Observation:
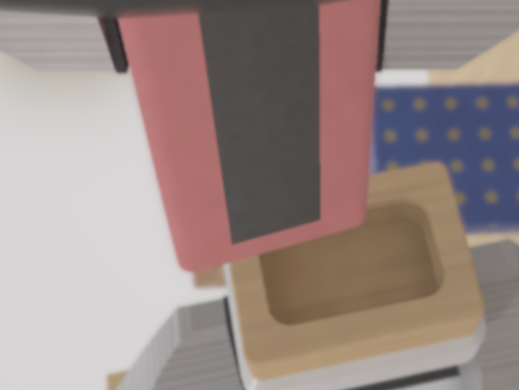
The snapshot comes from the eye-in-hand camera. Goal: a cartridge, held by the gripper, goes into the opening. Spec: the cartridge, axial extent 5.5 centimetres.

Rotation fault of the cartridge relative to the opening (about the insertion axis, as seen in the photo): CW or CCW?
CCW
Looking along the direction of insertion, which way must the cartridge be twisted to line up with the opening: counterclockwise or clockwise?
clockwise
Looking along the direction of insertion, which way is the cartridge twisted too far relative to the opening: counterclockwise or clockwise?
counterclockwise
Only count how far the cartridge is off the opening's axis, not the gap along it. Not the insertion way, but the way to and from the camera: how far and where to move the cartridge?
1.2 mm farther from the camera
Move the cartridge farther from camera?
Yes
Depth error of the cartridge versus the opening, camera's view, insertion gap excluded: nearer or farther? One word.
nearer
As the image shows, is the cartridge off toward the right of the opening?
No
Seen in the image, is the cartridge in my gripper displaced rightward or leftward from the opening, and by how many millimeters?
Leftward, 10.3 mm
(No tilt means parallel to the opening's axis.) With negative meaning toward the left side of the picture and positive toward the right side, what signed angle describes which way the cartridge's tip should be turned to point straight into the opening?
+2°
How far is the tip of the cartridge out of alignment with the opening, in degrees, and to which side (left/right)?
2 degrees, left
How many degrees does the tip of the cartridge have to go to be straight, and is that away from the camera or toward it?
11°, away from the camera
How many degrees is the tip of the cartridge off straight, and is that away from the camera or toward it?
11°, toward the camera
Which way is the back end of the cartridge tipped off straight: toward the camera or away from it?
The back end is tipped away from the camera.
